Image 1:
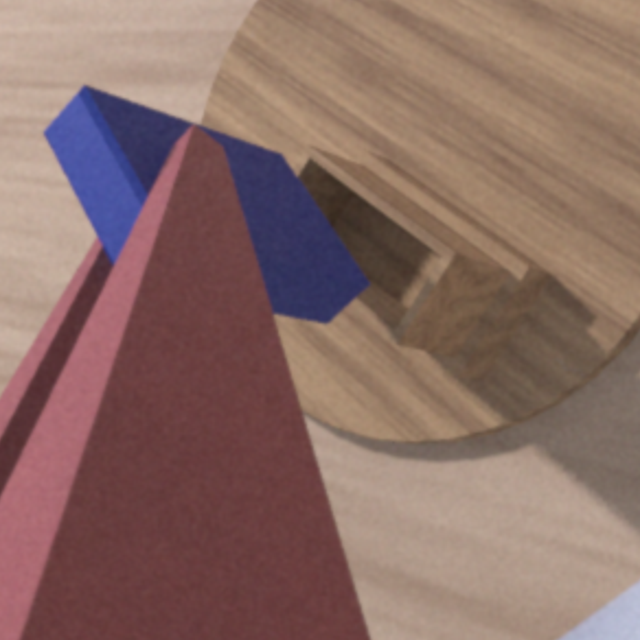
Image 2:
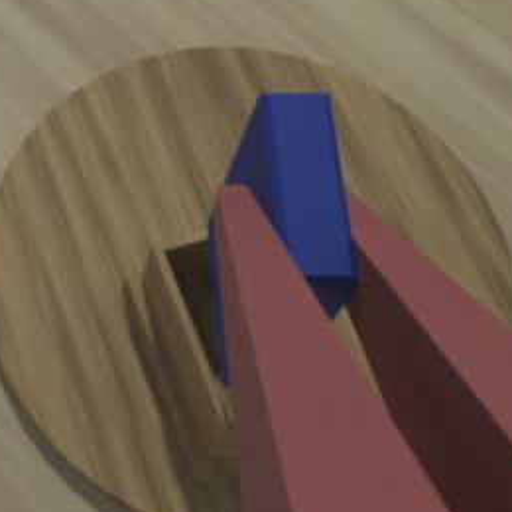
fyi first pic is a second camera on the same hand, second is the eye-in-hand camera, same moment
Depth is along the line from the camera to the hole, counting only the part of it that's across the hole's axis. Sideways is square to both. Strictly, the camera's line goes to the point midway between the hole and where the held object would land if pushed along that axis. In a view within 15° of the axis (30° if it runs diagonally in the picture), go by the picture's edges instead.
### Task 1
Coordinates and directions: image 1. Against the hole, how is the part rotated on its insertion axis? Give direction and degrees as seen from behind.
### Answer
Clockwise 16°
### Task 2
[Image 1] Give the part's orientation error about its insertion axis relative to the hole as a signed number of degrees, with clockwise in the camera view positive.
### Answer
16°
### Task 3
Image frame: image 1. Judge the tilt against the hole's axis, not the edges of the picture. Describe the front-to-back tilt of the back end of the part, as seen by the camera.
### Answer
Leaning toward the camera
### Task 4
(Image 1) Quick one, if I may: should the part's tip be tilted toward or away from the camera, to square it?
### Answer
Toward
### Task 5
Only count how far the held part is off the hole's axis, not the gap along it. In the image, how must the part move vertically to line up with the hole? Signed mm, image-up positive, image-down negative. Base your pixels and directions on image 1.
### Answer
+1.4 mm
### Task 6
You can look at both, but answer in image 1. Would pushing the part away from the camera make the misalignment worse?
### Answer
No
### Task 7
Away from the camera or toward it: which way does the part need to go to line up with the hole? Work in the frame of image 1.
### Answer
away
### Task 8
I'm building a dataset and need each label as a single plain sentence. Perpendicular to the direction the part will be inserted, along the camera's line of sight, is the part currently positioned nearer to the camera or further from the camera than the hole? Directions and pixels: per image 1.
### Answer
It is positioned nearer to the camera.
